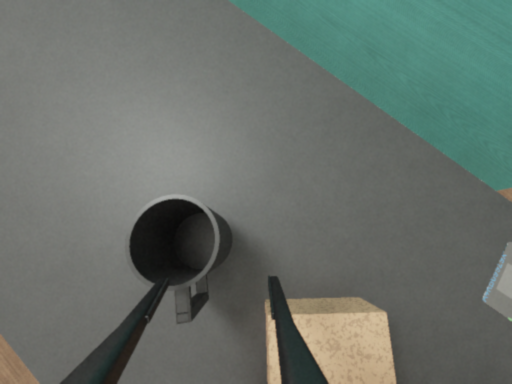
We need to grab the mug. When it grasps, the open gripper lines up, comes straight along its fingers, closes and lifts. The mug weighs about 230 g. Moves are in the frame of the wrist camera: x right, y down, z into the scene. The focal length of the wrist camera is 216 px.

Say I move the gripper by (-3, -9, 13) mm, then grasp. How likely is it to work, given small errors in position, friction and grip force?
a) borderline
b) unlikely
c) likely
b

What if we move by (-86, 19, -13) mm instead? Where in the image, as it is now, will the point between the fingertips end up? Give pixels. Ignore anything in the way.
(81, 317)

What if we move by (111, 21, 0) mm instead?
(376, 309)

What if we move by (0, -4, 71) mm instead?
(230, 247)
